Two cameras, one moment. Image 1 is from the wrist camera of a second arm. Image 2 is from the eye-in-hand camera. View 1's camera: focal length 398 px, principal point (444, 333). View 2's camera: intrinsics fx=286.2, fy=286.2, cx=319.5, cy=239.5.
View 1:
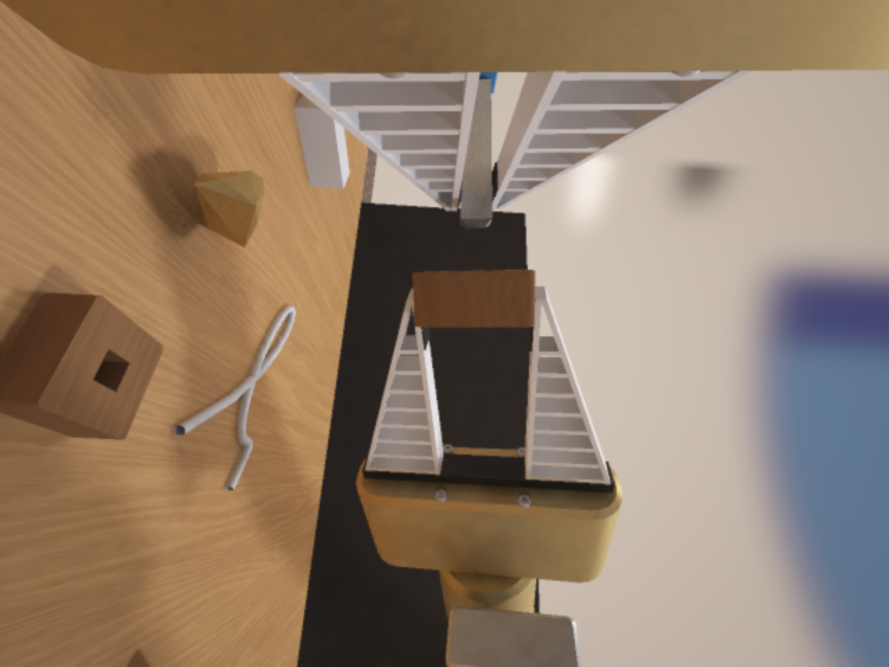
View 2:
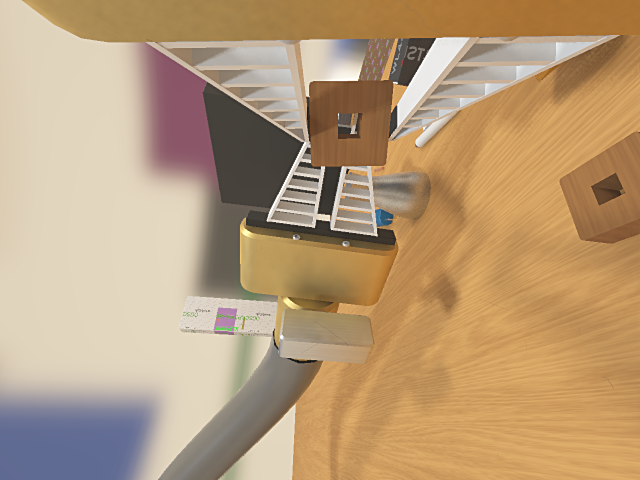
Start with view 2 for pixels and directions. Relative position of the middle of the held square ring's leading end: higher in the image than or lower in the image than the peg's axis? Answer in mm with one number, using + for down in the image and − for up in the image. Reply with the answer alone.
-0.2
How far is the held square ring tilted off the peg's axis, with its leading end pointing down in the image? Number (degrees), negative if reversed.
5
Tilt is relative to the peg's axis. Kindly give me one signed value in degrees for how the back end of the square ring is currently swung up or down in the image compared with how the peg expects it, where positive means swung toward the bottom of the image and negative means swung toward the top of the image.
-5°
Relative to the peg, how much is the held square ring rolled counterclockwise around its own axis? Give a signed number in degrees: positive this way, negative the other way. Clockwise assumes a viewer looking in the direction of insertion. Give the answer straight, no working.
7
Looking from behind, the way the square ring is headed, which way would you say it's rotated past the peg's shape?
Counterclockwise.
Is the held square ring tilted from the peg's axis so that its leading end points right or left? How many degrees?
0 degrees
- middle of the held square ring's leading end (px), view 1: (476, 270)
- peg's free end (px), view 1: (475, 226)
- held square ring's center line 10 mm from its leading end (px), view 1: (476, 302)
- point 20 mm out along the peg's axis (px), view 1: (476, 290)
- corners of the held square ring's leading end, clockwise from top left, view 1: (411, 272), (432, 271), (528, 269), (535, 270)
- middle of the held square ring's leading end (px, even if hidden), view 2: (346, 122)
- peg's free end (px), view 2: (345, 117)
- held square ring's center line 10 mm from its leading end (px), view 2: (348, 124)
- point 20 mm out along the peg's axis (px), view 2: (347, 125)
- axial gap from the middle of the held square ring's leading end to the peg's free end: 13.9 mm
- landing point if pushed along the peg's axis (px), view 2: (345, 117)
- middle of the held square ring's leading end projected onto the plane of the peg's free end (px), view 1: (475, 226)
